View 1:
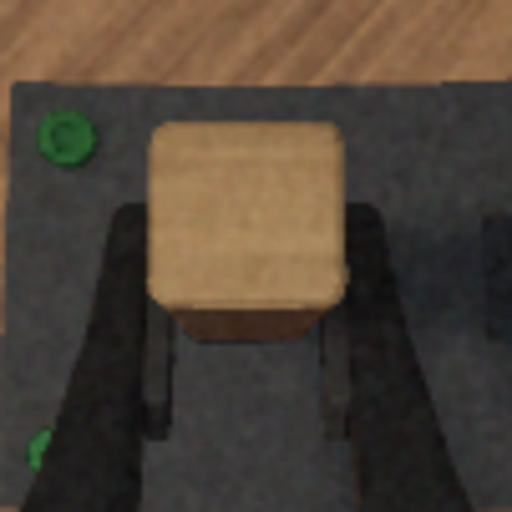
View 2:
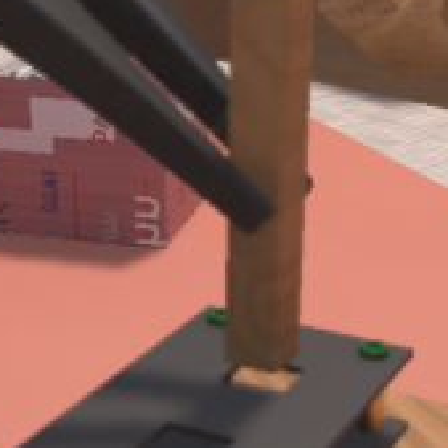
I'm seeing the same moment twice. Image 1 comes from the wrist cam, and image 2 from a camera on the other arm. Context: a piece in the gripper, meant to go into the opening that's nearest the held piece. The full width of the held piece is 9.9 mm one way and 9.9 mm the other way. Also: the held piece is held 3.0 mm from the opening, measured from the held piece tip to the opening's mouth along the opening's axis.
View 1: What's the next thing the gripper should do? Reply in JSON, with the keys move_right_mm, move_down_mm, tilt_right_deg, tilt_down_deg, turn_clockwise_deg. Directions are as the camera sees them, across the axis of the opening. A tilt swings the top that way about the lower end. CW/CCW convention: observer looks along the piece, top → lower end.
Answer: {"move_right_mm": 0.0, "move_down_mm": -0.3, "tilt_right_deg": 0, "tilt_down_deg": 1, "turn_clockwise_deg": 0}
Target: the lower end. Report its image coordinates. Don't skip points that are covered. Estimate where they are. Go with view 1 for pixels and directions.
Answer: (247, 286)
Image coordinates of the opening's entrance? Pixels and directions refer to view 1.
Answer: (247, 285)
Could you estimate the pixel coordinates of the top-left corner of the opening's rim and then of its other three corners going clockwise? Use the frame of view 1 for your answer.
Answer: (184, 224), (310, 224), (311, 345), (183, 345)
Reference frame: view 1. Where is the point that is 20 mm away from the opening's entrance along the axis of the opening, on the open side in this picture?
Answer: (247, 272)
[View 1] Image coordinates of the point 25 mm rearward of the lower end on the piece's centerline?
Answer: (247, 266)
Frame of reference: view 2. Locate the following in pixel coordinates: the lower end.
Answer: (261, 358)
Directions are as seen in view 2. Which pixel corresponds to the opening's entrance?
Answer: (262, 374)
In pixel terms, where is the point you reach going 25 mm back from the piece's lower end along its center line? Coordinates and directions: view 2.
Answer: (266, 216)
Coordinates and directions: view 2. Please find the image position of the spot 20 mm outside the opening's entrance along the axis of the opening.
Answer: (265, 263)
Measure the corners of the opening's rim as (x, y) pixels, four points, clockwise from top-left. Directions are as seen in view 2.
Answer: (216, 381), (247, 355), (307, 368), (279, 396)
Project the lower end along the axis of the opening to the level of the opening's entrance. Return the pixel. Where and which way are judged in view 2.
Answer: (261, 374)
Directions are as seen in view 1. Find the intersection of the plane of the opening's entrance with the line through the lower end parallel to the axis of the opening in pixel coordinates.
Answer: (247, 288)
